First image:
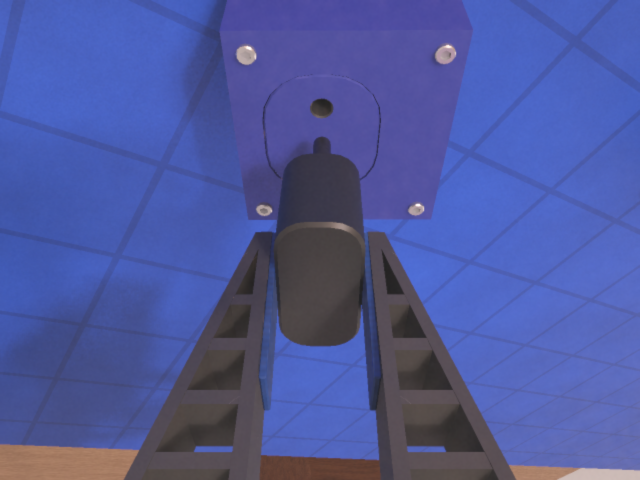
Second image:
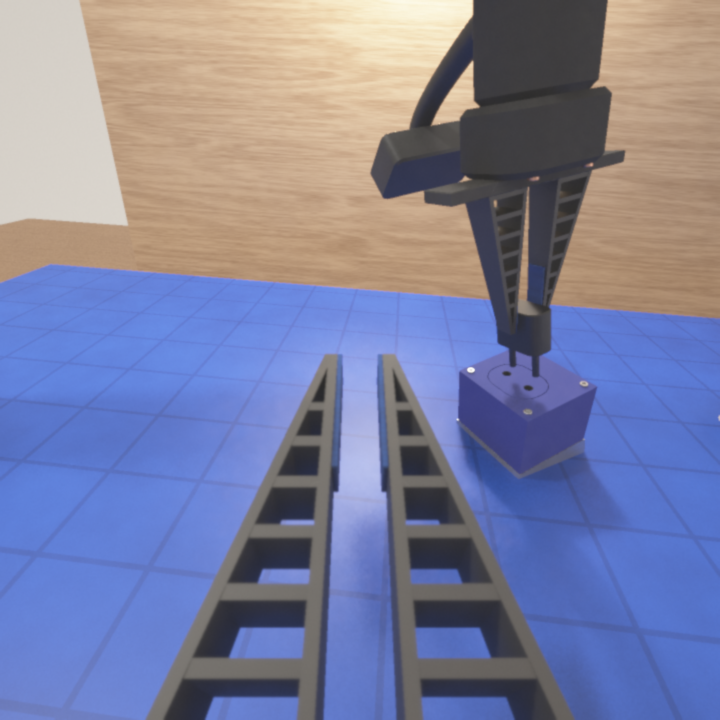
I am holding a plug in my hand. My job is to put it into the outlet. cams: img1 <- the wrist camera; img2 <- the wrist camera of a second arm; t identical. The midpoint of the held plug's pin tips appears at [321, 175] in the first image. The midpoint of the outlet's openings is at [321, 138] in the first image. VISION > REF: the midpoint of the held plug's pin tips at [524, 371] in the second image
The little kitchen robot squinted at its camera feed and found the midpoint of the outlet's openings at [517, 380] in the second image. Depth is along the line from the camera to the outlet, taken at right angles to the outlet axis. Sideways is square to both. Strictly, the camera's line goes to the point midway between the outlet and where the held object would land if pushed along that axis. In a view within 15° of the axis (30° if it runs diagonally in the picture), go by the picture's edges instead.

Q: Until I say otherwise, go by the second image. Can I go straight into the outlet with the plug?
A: Not yet. Swing the plug's back end 7.8° right and 5.8° closer to the camera, pivoting on its leading end. Move the plug 3.3 mm left and 2.8 mm farther from the camera. Then push it straight in.
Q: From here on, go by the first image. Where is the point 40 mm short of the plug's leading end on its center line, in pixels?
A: [319, 280]
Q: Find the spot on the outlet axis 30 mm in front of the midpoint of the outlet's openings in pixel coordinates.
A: [322, 219]
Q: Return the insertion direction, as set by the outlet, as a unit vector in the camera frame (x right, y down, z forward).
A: [0.00, -0.75, 0.66]
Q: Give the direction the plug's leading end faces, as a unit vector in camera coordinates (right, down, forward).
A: [0.01, -0.63, 0.78]
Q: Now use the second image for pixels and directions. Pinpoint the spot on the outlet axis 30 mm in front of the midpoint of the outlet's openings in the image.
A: [522, 341]
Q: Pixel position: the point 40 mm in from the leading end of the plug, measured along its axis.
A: [522, 312]
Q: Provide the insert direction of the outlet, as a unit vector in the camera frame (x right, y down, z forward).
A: [0.11, 0.83, 0.55]
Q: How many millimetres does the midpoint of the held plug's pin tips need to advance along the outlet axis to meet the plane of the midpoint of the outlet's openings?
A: 10.1 mm
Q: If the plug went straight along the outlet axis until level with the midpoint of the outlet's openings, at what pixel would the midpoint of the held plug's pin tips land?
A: [522, 383]
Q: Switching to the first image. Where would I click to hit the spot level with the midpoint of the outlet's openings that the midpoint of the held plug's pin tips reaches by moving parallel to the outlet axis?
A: [321, 150]
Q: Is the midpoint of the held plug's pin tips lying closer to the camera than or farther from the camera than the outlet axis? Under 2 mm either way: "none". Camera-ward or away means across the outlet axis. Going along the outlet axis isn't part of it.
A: farther
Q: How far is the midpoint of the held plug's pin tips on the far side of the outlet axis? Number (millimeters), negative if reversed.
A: 4.3
